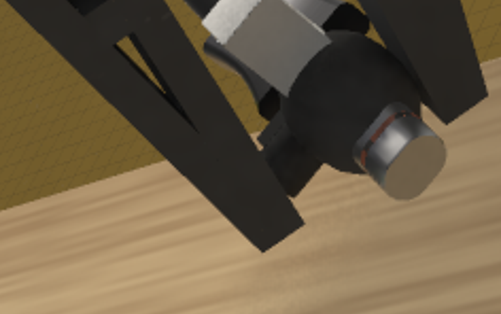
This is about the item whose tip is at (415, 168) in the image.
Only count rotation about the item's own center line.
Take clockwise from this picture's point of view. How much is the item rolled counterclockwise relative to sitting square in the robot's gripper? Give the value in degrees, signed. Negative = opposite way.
18
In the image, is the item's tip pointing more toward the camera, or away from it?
toward
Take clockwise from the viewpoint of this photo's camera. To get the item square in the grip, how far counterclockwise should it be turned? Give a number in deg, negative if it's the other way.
-18
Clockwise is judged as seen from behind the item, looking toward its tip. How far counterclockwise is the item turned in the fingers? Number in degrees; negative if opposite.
-18
